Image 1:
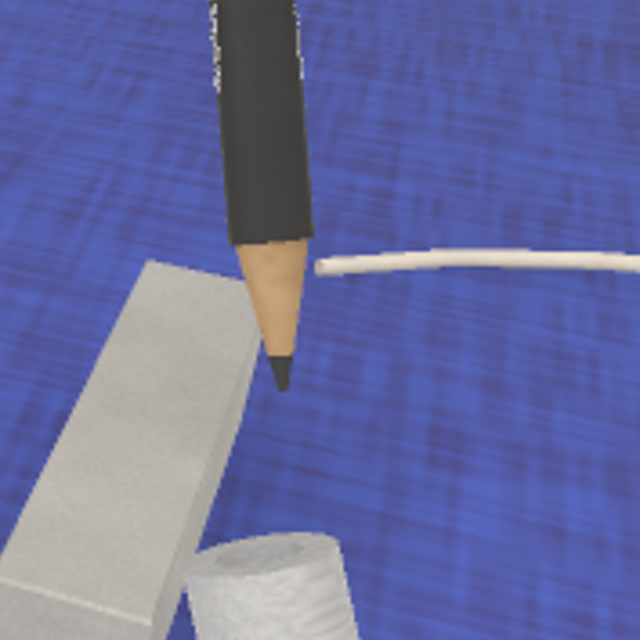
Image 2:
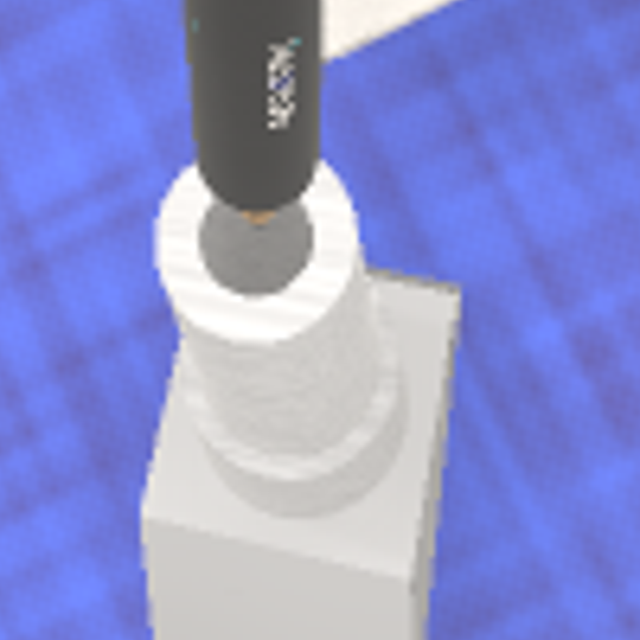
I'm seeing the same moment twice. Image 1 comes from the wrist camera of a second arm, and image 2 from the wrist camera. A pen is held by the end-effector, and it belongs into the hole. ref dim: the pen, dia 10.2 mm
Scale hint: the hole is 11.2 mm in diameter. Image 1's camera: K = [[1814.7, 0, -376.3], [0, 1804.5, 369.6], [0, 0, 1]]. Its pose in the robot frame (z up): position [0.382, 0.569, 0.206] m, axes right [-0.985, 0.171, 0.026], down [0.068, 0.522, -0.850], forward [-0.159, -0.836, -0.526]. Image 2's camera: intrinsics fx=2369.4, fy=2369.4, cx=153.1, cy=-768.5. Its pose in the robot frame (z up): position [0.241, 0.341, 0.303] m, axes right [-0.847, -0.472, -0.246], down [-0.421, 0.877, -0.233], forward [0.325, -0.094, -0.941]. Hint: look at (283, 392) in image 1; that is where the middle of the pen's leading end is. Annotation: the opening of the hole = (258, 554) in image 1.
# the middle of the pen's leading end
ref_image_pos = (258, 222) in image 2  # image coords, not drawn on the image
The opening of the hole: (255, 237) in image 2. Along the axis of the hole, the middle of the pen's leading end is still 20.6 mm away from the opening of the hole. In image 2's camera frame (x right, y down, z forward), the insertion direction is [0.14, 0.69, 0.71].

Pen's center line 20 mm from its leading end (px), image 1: (271, 234)
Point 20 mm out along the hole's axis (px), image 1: (226, 405)
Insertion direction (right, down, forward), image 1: [0.24, 0.97, 0.08]
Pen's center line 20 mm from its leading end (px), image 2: (256, 145)
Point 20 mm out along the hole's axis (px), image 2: (231, 150)
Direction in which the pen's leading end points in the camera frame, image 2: [0.04, 0.64, 0.77]
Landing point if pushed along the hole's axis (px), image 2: (282, 310)
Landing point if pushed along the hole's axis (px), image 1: (317, 548)
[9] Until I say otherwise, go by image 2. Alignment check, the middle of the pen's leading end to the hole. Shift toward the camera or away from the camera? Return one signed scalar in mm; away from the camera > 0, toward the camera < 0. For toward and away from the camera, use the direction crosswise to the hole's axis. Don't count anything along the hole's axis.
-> 7.2
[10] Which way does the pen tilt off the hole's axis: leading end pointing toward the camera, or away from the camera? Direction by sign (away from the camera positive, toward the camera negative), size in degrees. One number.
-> 6.3
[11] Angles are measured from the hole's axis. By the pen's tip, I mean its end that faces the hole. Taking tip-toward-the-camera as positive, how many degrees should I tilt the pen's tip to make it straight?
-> 6.3 degrees
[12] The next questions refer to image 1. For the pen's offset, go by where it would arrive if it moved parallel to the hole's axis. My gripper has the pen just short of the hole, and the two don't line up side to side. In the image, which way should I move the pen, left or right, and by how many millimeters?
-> Left, 7.1 mm
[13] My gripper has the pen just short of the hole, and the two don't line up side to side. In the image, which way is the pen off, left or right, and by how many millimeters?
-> Right, 7.1 mm
